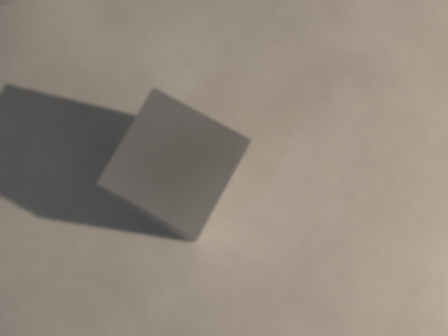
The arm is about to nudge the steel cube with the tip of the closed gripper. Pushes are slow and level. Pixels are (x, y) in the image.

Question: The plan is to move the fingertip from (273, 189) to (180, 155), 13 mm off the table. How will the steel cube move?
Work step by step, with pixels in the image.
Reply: In the image, it goes mostly left.
The center of mass is at (174, 171).
The push's line passes above the center of mass.
Pushing left, above the center of mass, turns it counterclockwise.
Answer: It slides, and turns counterclockwise by about 45° (seen from above).
